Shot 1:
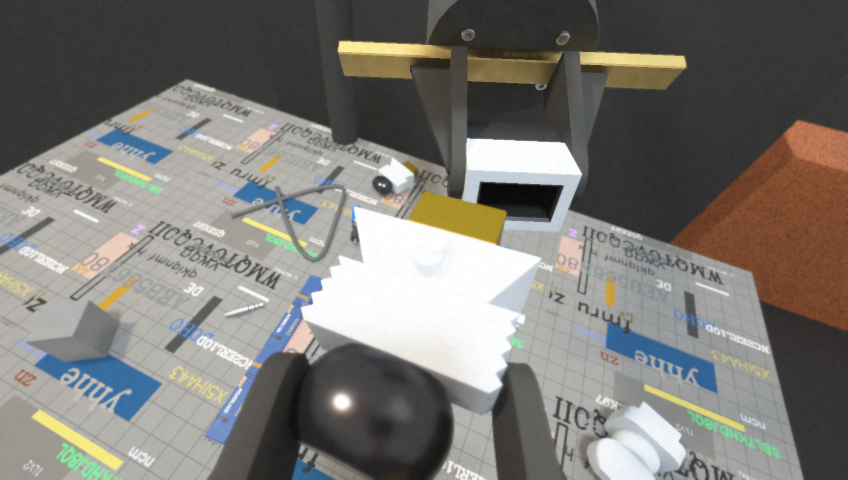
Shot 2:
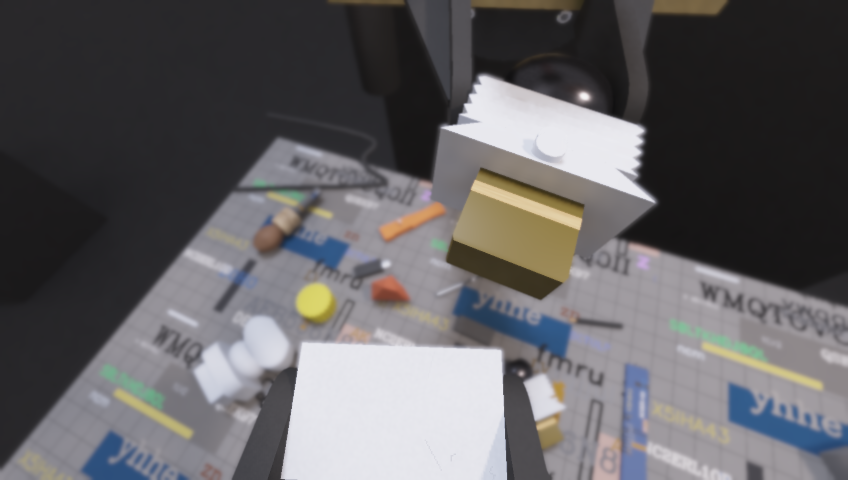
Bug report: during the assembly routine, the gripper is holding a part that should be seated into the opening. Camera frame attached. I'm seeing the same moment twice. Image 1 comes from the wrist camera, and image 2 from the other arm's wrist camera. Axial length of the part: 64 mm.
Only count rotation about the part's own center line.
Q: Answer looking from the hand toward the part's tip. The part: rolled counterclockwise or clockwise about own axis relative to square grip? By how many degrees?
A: 3° counterclockwise
